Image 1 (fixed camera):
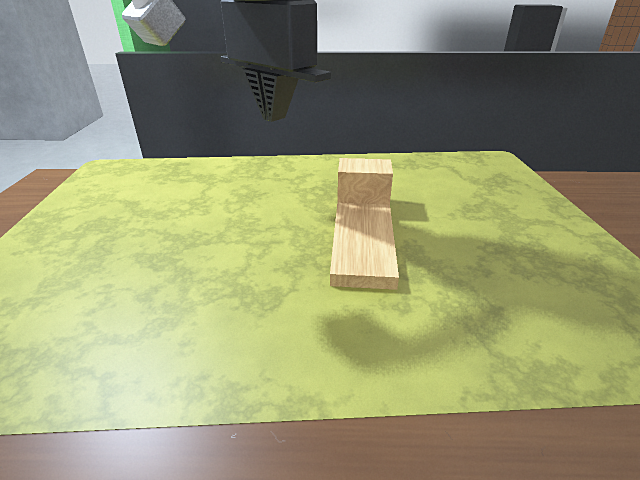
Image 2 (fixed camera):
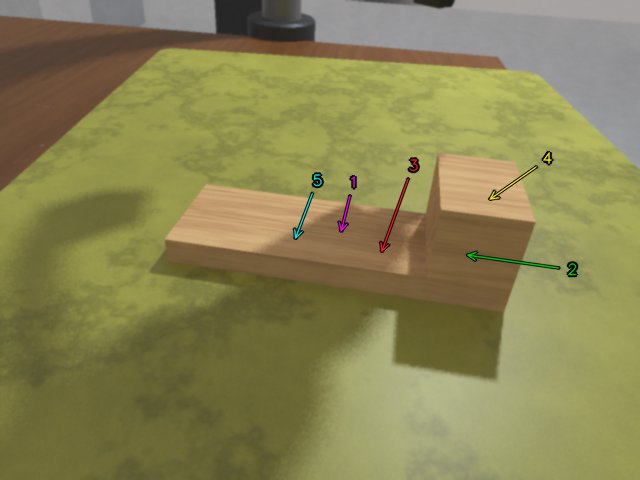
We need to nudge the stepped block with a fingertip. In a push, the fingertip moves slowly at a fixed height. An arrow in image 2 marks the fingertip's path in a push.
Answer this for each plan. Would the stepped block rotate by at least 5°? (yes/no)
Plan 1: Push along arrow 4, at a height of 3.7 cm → yes
